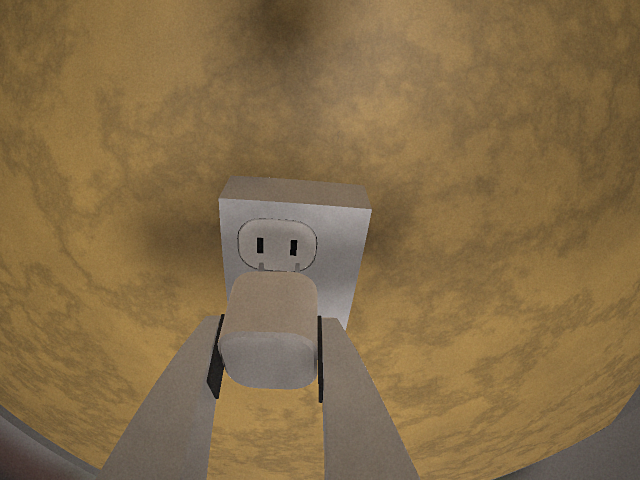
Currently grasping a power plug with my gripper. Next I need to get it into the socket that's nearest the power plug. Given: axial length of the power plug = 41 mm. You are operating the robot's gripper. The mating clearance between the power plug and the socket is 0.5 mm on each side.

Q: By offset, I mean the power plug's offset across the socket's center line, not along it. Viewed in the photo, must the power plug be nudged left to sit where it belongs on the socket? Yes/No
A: Yes
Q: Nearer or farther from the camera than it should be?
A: farther
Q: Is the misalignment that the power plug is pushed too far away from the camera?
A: Yes
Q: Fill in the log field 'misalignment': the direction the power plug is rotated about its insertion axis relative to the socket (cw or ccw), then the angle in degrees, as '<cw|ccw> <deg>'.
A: ccw 4.9
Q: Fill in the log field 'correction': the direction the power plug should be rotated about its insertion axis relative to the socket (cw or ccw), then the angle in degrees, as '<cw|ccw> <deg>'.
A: cw 4.9
